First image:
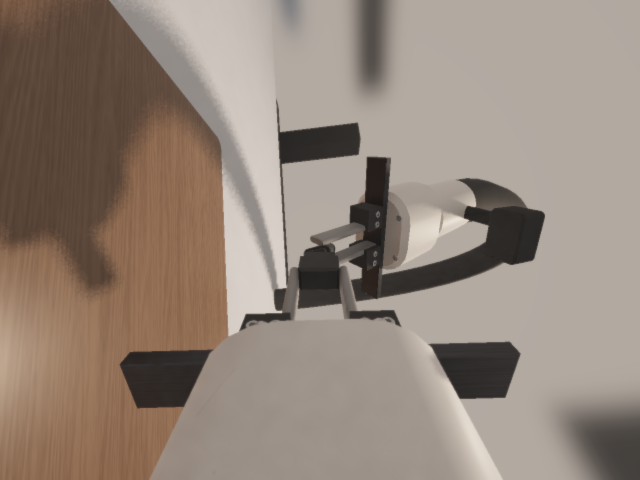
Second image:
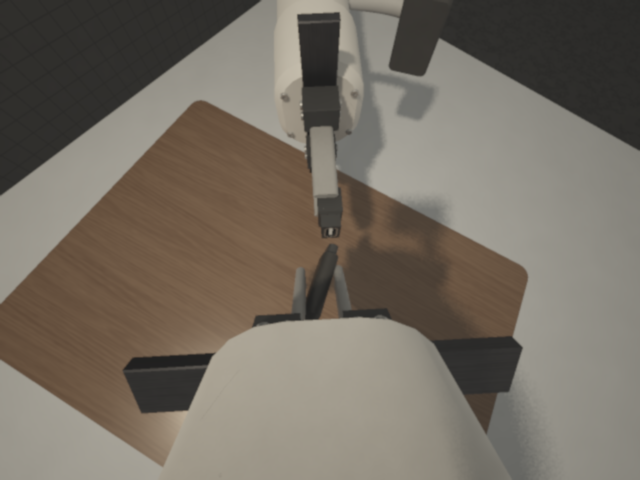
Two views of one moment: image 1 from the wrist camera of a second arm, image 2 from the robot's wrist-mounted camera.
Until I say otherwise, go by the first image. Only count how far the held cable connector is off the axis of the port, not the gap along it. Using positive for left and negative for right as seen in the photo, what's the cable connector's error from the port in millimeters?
+2.8 mm
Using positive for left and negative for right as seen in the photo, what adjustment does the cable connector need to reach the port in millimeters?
-2.8 mm
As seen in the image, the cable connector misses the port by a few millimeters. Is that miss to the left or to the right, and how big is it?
To the left, 2.8 mm
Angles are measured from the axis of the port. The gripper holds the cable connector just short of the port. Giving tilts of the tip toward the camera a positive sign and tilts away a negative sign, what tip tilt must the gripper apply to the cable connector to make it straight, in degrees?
-20.0°
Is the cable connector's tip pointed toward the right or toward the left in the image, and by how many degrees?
Toward the left, 9.2°
